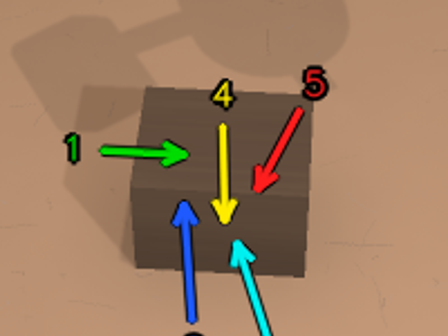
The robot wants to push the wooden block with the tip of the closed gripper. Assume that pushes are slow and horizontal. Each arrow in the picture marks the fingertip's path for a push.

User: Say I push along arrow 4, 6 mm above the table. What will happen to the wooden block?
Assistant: It slides along with almost no turn.
